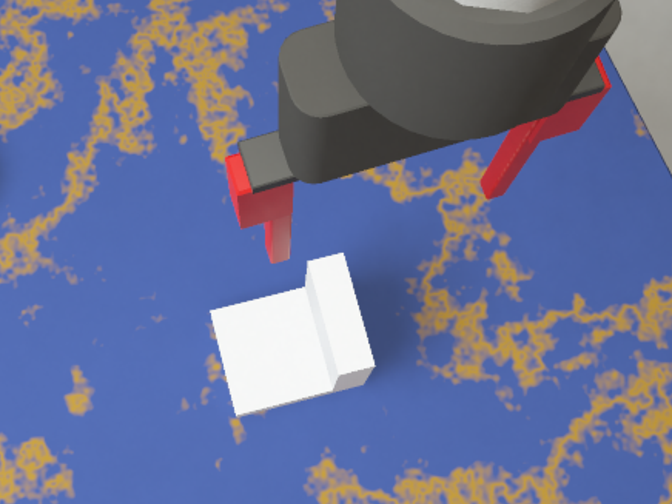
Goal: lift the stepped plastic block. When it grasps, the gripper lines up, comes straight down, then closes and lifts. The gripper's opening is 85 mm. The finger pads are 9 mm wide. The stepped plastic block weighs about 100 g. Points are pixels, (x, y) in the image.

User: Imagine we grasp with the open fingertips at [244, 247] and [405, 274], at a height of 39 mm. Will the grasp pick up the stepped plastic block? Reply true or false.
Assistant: false
